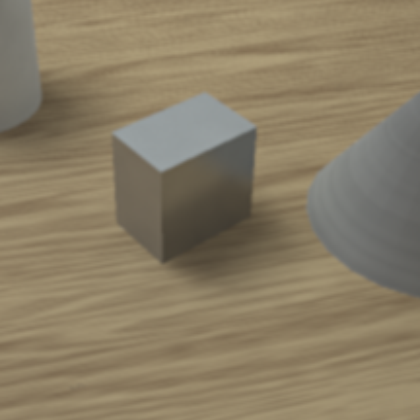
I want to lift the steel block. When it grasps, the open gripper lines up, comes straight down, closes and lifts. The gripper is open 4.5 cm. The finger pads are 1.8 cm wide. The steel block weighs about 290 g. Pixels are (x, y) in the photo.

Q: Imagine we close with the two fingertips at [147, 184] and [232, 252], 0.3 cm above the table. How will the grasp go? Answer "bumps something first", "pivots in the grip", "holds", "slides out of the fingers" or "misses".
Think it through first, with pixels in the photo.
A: Way in: clear.
The fingers overlap it by 3.5 cm from their tips.
Width at the pads: 2.5 cm
Once gripped, the pads press on it head-on.
Weight: about 290 g
Center of mass: [184, 176], 0.0 cm horizontally from the middle of where it's gripped
The pads can hold that.
Answer: holds
